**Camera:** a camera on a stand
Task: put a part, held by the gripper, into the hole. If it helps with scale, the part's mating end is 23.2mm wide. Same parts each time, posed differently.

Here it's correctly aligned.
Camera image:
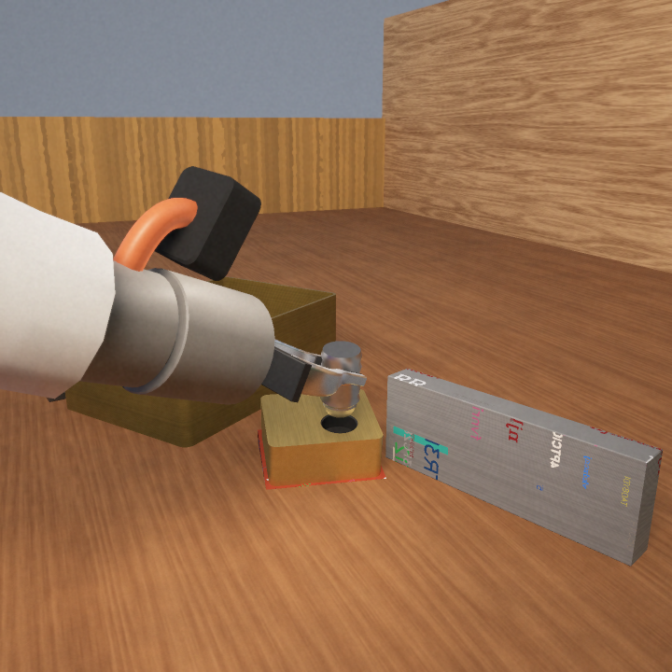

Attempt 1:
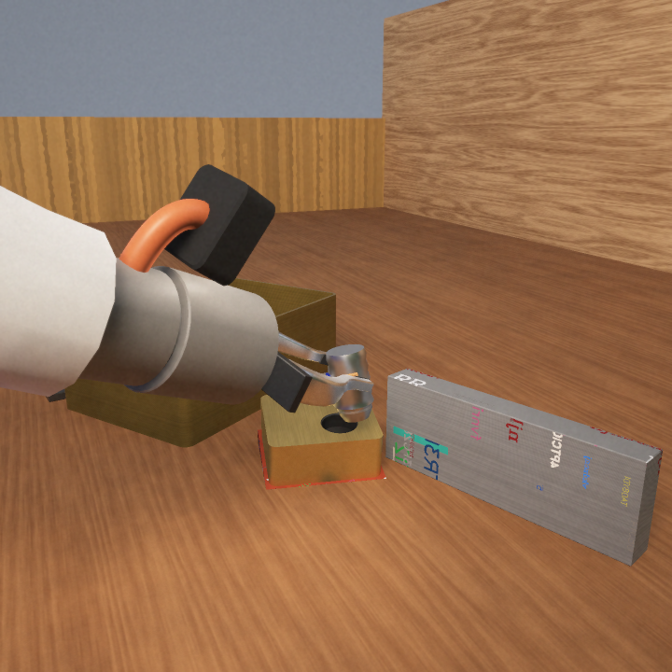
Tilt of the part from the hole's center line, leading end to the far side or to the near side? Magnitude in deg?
near side, 11.2°
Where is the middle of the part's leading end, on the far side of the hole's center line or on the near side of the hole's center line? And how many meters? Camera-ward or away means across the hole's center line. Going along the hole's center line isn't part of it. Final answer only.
near side, 0.0112 m
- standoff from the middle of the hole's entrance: 0.0122 m

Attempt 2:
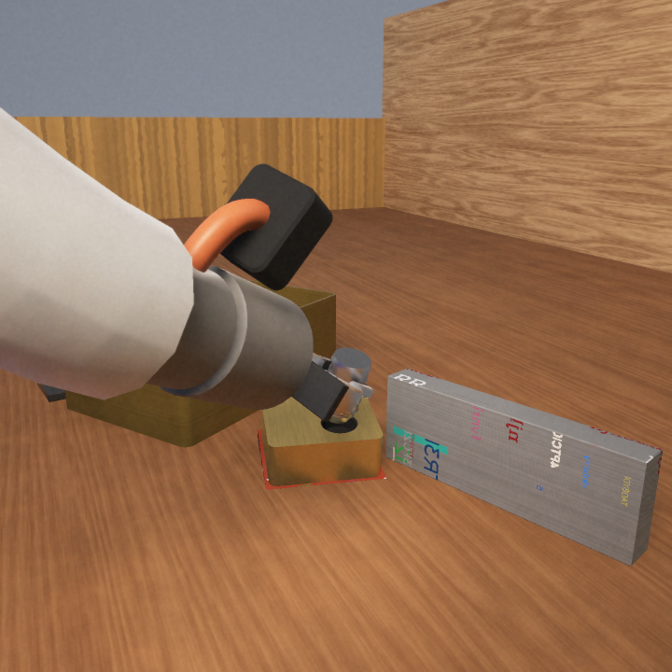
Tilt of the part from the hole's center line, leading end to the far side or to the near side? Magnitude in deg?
far side, 3.4°
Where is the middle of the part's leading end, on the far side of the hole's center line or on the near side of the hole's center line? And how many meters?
near side, 0.0039 m
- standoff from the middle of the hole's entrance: 0.0082 m

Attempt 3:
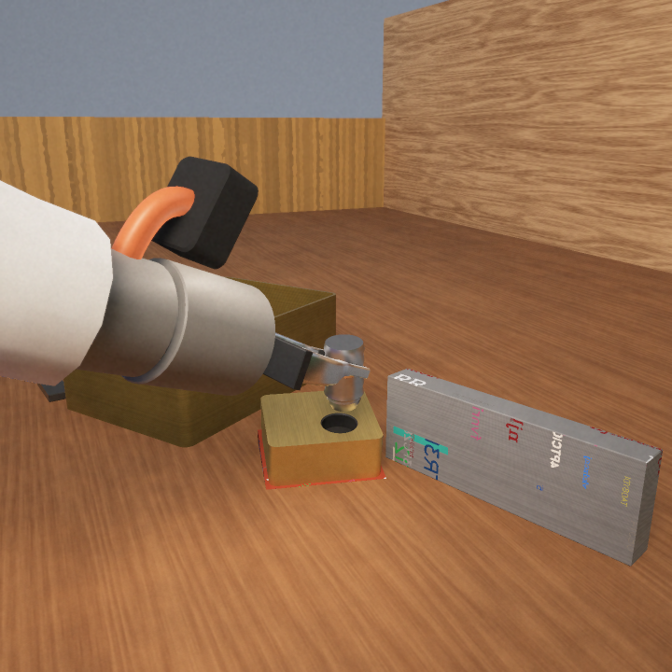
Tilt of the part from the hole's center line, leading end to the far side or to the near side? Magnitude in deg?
near side, 1.3°
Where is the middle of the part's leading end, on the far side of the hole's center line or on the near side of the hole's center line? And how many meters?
near side, 0.0003 m
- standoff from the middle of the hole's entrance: 0.0145 m
